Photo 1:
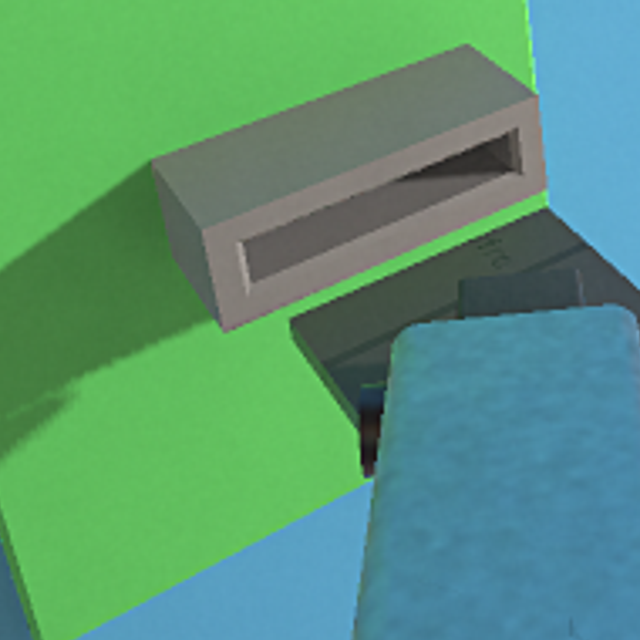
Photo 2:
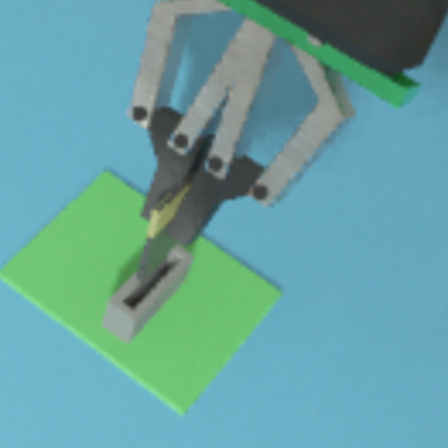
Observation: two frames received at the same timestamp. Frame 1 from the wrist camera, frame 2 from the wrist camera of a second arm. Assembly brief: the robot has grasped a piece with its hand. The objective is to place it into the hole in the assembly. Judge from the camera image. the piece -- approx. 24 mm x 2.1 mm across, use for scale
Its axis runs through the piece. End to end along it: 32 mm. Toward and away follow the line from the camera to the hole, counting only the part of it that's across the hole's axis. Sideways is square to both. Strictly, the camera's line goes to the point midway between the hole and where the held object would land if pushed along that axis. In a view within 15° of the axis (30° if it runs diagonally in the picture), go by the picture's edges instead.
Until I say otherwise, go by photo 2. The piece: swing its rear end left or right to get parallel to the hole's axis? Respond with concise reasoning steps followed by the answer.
Leading end at (161, 256)
30 mm back along its center line: (179, 192)
If it were straight, that would be at (182, 194)
The difference has a component of 3.6 px left
At about 3.49 px/mm, that's 3.6 / 3.49 = 1.0 mm
Its rear end leans asin(1.0 / 30) = 2° that way, so its leading end points right
Answer: right
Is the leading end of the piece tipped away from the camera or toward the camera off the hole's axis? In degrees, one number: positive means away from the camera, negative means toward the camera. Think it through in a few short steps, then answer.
If it were straight, the piece would be seen about 38° from end-on
It's seen about 39° from end-on
Its rear end leans 39 - 38 = 1° away from the camera, so its leading end points toward the camera
Answer: -1
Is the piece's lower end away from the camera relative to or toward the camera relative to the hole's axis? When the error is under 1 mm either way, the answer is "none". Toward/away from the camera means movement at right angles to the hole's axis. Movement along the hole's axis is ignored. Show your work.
Photo 2: leading end at (161, 256), hole at (152, 278)
Photo 1: leading end at (424, 268), hole at (389, 208)
Let g be the gap along the axis, d the offset away from photo 2's camera, and s the offset to the right in photo 2
s ≈ 0.5 mm
In photo 2 it looks 7.0 mm out along the axis: 0.6 g + 0.8 d = 7.0
In photo 1 it looks -1.4 mm across the axis (right is positive): -0.99 d + 0.14 s = -1.4
Solving: g = 9.7 mm, d = 1.5 mm
Answer: away
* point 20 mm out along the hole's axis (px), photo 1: (501, 321)
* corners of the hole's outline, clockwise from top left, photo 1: (245, 246), (512, 135), (516, 174), (253, 288)
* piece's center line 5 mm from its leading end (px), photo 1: (453, 299)
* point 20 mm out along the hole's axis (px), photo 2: (165, 239)
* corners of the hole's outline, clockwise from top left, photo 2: (170, 249), (181, 257), (133, 308), (122, 300)
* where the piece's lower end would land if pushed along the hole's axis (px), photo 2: (155, 275)
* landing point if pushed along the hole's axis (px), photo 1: (374, 215)
